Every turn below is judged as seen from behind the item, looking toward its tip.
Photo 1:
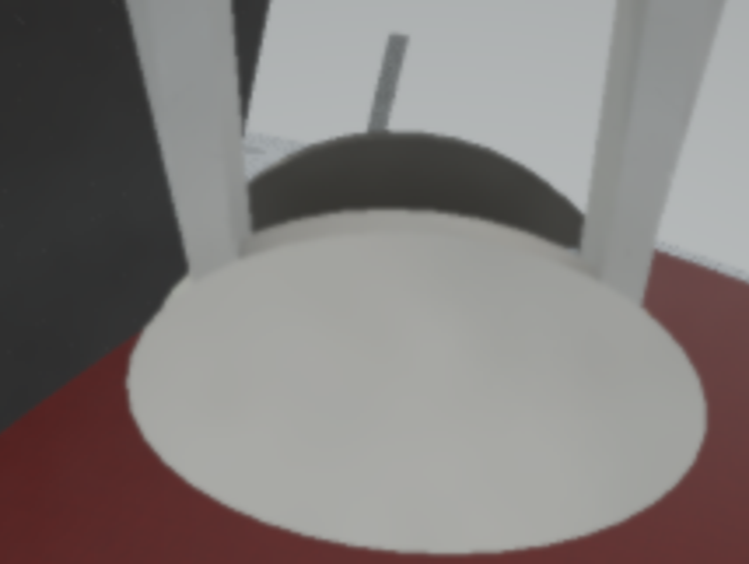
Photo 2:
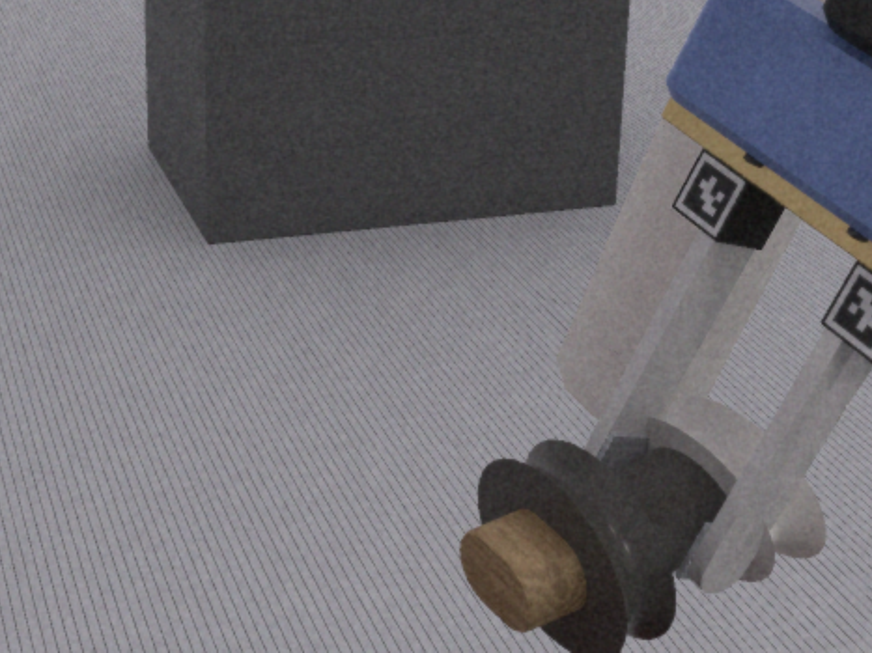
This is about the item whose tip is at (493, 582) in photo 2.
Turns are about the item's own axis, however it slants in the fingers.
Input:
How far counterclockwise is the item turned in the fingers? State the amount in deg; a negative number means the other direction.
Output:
-5.5
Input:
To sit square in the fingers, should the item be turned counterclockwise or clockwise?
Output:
Counterclockwise
